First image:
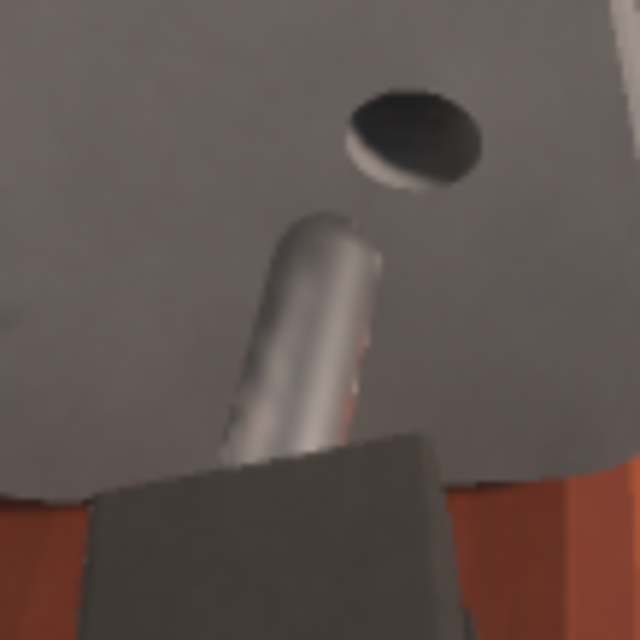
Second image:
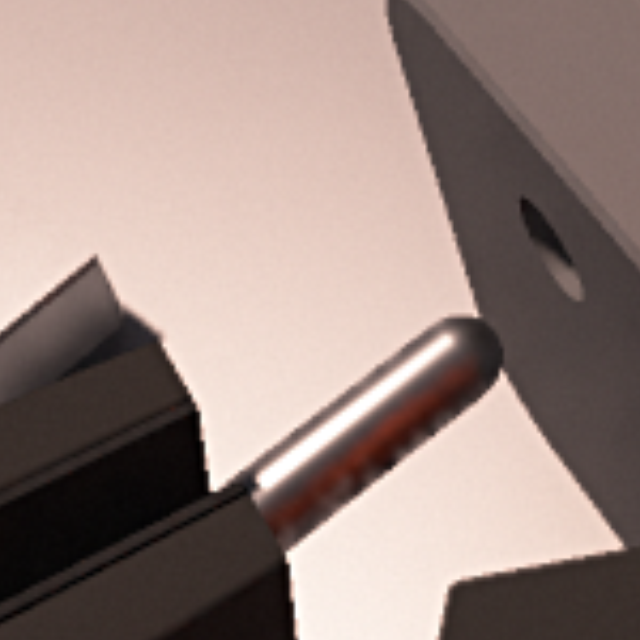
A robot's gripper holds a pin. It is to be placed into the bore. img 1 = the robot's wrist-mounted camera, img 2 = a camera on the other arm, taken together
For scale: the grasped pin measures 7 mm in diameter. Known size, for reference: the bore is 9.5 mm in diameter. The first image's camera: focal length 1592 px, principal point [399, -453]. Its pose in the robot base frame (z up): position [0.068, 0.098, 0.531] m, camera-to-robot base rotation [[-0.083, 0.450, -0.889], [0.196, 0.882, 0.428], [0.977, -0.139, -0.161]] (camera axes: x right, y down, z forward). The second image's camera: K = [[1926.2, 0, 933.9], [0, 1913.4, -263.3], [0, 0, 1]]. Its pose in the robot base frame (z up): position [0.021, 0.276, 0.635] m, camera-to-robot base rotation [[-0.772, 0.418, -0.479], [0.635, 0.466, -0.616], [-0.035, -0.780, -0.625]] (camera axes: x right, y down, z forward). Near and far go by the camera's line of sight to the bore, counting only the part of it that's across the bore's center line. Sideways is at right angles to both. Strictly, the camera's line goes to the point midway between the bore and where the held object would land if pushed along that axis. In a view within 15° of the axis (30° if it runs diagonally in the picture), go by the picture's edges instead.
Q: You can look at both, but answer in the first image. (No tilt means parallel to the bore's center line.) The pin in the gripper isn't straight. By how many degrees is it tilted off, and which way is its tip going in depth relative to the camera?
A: 4°, tip toward the camera
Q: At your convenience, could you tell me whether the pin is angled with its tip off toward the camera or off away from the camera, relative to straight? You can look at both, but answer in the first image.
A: Toward
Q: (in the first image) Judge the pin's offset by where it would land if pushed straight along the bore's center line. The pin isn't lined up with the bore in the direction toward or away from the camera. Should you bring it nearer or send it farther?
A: Nearer
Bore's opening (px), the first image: [413, 141]
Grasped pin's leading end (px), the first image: [335, 224]
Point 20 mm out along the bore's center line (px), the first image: [388, 412]
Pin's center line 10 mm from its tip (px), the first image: [302, 367]
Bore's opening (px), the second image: [550, 249]
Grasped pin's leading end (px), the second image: [494, 332]
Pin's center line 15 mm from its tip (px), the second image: [330, 460]
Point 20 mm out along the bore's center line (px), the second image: [318, 394]
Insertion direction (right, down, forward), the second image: [0.77, -0.42, 0.48]
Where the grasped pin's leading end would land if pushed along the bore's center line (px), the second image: [562, 288]
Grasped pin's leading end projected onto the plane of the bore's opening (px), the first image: [345, 149]
